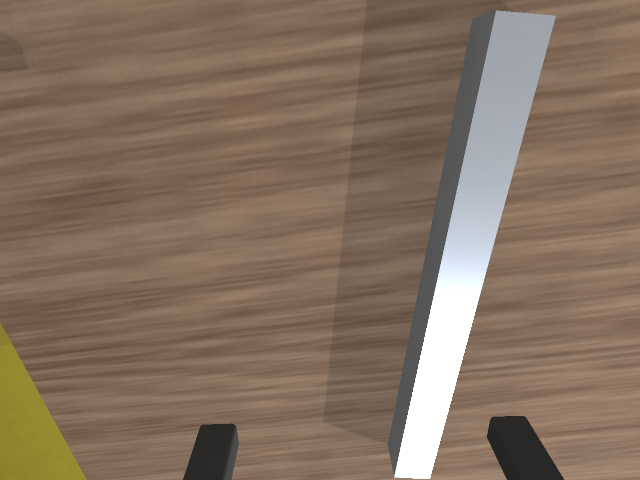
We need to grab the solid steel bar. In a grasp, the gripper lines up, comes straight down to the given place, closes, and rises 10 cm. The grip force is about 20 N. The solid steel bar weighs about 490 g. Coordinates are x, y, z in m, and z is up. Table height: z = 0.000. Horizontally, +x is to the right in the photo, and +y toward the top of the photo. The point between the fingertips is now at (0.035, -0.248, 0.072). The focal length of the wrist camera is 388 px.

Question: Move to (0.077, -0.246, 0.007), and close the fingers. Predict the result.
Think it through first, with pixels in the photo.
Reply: Open fingertips: (366, 295) and (523, 290)
Their height above the table: 0.007 m
Way in: clear.
The fingers overlap it by 0.011 m from their tips.
Width at the pads: 0.017 m
Once gripped, the pads press on it about 5° from head-on.
Weight: about 490 g
Center of mass: (446, 293), 0.001 m horizontally from the middle of where it's gripped
The pads can hold that.
Answer: It's held firmly, and lifts cleanly.

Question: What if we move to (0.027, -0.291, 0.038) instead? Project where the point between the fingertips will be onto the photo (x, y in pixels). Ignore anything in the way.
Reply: (325, 438)

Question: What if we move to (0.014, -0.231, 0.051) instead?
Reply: (283, 328)

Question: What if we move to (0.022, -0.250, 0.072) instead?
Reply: (311, 437)

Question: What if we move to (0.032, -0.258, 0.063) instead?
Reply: (345, 428)

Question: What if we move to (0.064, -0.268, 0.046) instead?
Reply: (433, 409)
